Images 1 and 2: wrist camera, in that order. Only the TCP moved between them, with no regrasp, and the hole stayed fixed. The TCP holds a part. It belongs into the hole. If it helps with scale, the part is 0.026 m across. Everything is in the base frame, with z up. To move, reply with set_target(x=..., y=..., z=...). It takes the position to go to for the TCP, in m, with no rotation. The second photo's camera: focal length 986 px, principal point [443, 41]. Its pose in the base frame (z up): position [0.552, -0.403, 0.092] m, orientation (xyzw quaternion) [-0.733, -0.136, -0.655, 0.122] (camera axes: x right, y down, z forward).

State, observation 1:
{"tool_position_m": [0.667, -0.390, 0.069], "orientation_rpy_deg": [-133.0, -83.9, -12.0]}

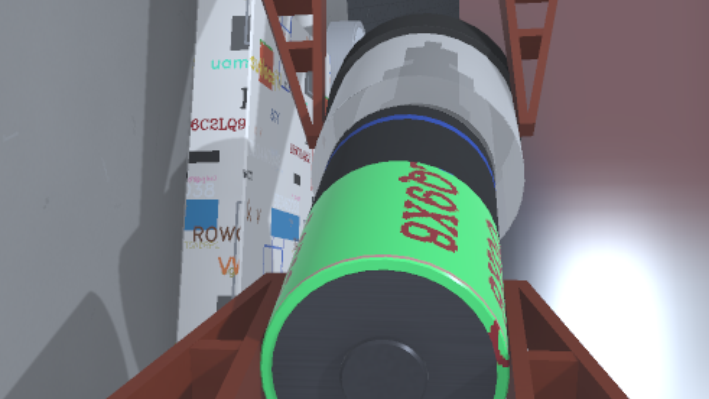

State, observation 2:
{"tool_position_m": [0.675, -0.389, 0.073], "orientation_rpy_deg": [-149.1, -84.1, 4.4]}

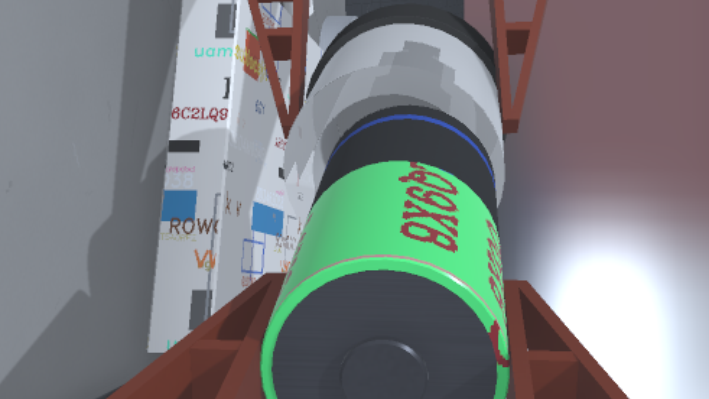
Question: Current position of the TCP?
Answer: [0.675, -0.389, 0.073]
